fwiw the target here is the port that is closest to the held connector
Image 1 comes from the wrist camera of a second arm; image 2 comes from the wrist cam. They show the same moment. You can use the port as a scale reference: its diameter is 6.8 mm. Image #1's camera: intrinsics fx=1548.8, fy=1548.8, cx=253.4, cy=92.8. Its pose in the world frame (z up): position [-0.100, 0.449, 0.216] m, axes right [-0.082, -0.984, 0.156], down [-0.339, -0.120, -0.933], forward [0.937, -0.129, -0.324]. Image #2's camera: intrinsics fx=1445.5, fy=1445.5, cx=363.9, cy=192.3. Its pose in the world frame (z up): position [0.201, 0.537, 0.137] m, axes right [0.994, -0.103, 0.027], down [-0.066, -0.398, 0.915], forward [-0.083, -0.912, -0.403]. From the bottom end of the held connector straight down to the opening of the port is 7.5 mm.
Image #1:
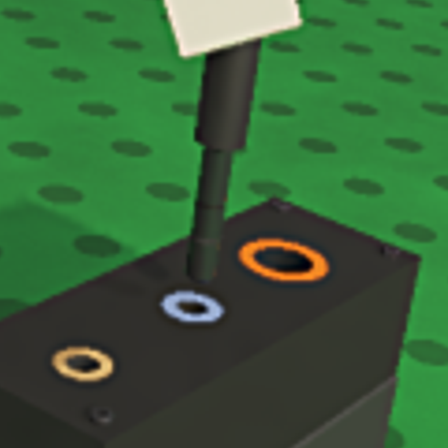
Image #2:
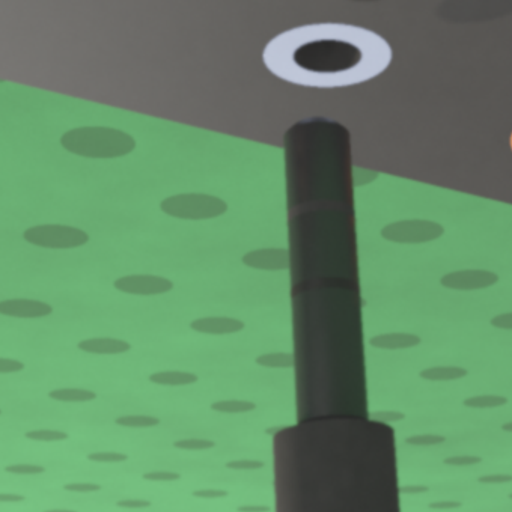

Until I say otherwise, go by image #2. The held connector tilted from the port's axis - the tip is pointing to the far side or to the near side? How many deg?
0.8° to the far side
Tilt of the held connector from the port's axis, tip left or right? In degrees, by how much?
2.1° left
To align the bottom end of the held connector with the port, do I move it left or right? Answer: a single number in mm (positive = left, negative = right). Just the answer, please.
-1.2
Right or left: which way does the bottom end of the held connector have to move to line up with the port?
Right
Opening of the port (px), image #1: [192, 307]
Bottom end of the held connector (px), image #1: [199, 278]
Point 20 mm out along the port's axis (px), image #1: [206, 220]
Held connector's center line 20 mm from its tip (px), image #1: [212, 187]
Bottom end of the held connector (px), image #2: [316, 127]
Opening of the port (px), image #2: [327, 56]
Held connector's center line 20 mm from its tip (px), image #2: [327, 326]
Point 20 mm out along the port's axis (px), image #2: [331, 247]
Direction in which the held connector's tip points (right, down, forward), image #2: [-0.06, -0.91, 0.41]
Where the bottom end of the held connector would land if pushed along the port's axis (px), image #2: [315, 58]
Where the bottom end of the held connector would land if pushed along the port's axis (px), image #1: [194, 310]
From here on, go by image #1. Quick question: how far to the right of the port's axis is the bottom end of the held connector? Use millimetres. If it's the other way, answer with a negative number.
0.5
